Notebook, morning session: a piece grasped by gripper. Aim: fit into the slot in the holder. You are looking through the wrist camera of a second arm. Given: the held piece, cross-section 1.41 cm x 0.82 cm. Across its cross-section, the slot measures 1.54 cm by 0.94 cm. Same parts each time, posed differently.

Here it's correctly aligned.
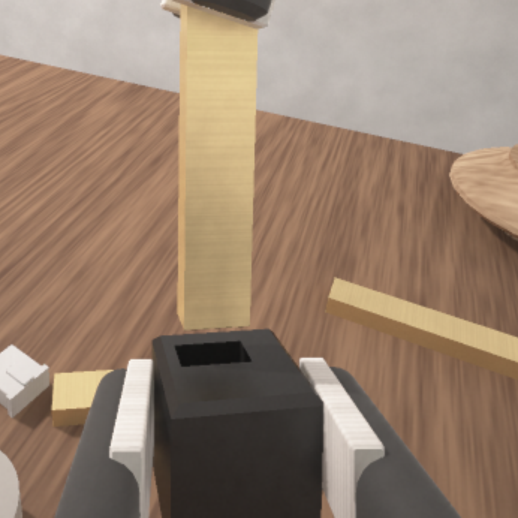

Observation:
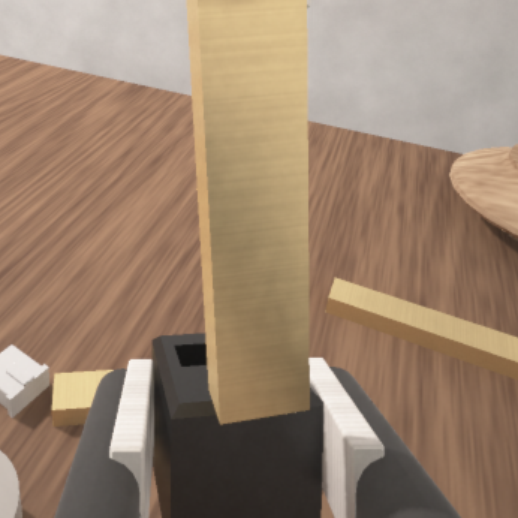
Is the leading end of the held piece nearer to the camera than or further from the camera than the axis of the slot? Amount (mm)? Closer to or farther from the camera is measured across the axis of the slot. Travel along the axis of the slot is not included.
Nearer, 31 mm

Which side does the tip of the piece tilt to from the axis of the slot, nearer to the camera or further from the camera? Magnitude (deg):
Further, 7°

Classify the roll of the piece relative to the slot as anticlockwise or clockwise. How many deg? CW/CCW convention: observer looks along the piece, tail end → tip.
Clockwise, 1°

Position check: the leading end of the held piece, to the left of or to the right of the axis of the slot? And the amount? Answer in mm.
Right, 9 mm
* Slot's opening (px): [212, 353]

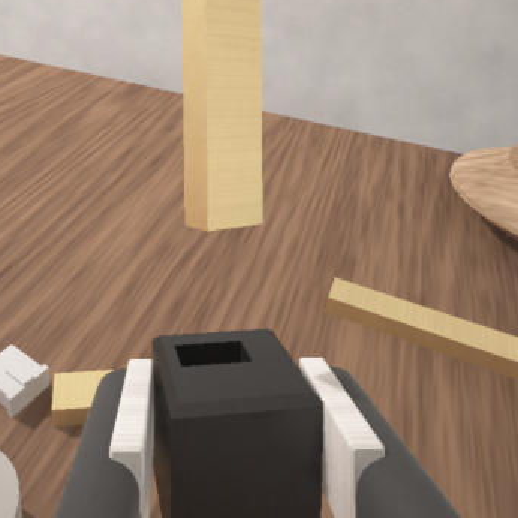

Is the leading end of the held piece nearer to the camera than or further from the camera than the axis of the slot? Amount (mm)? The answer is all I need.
Nearer, 1 mm

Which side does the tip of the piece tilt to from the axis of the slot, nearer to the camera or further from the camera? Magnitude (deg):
Nearer, 5°

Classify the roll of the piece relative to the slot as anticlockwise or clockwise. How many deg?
Anticlockwise, 23°

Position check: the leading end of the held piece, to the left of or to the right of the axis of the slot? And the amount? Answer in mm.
Right, 2 mm
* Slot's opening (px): [212, 353]

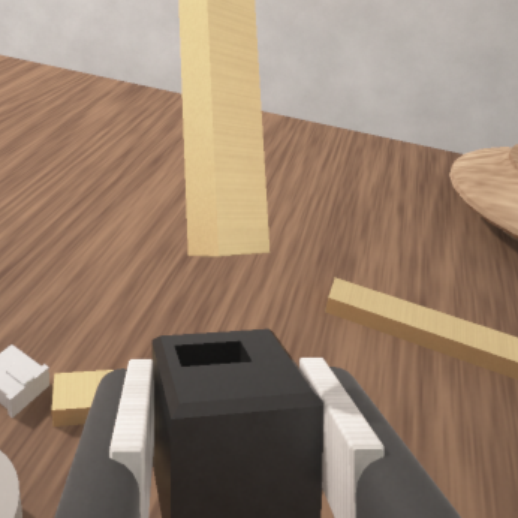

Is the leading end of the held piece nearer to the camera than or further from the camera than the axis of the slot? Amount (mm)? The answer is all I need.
Nearer, 11 mm

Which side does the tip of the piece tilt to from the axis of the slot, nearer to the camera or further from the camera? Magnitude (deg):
Nearer, 16°

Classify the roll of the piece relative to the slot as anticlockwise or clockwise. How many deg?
Anticlockwise, 32°

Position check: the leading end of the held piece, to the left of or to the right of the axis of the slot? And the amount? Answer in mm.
Right, 3 mm
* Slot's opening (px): [212, 353]

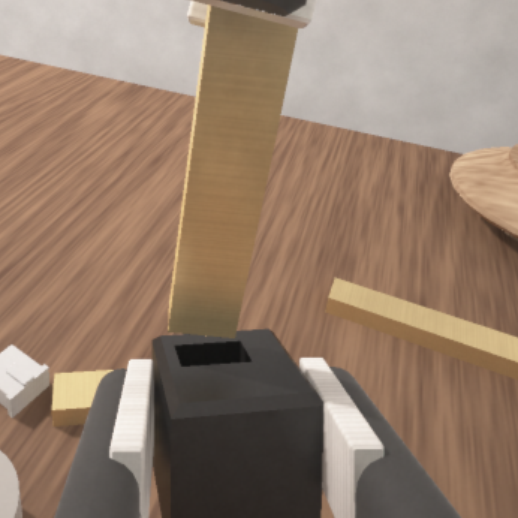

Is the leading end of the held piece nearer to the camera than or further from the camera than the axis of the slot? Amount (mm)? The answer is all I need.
Nearer, 1 mm

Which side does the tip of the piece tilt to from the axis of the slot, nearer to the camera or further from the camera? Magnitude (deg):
Further, 18°

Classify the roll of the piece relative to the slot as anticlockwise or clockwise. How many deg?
Clockwise, 9°

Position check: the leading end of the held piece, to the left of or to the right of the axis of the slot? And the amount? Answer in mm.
Left, 3 mm
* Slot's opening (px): [212, 353]

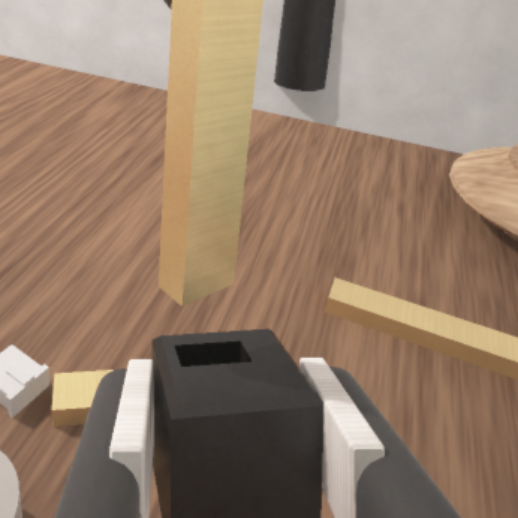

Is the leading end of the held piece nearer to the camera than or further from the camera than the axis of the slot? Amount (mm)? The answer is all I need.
Nearer, 1 mm

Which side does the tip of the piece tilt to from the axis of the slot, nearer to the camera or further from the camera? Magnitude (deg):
Further, 13°

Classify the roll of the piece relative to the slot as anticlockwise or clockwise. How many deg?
Anticlockwise, 29°

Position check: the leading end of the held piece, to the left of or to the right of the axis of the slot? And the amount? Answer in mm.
Left, 4 mm
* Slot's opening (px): [212, 353]

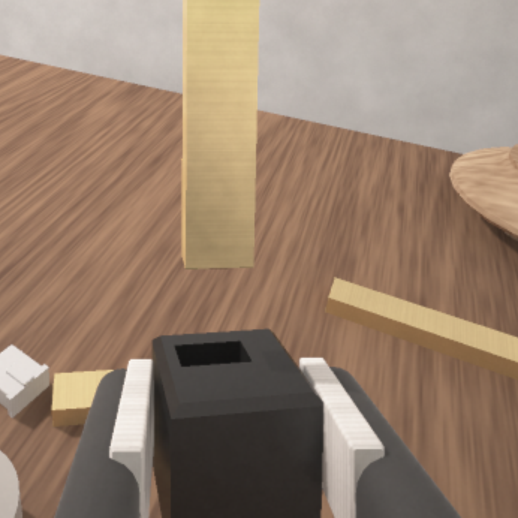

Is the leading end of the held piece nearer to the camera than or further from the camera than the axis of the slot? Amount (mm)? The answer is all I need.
0 mm

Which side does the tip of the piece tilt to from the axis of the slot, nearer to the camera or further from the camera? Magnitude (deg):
0°

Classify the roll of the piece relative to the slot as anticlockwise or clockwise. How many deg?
Clockwise, 4°

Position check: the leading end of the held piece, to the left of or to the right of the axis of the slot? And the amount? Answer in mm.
Right, 1 mm
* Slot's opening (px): [212, 353]

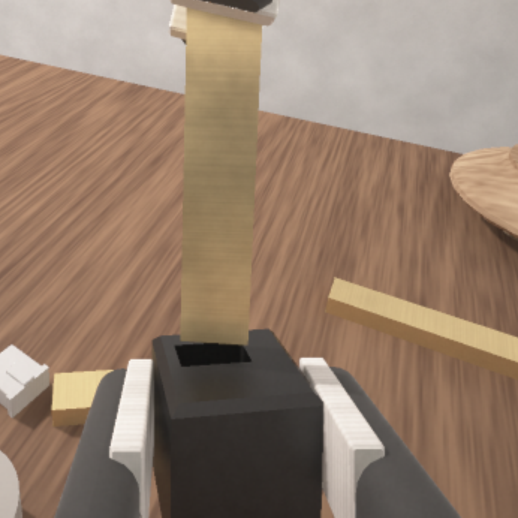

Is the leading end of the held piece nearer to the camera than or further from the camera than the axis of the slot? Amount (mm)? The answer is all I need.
0 mm

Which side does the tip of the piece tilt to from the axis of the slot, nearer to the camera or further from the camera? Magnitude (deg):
Further, 3°

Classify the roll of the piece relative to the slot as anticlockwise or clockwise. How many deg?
Clockwise, 14°

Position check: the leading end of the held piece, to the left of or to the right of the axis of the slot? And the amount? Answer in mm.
0 mm
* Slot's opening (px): [212, 353]
